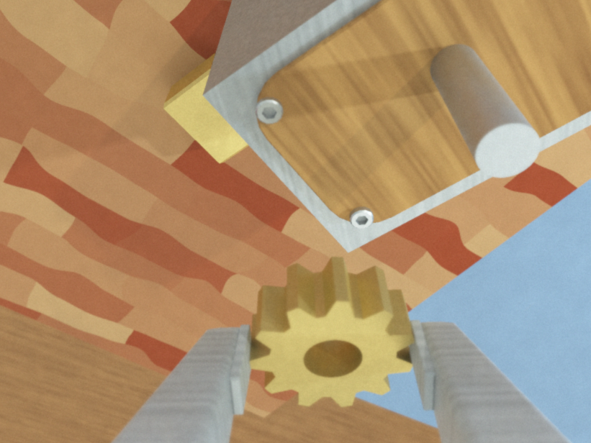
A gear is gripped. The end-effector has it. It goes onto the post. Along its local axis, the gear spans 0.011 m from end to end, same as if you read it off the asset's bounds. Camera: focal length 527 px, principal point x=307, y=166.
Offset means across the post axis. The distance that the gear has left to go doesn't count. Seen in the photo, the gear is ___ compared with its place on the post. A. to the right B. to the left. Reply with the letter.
B
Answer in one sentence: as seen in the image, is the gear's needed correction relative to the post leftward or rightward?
Its needed correction is rightward.
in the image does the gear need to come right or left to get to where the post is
right
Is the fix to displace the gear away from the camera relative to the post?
No
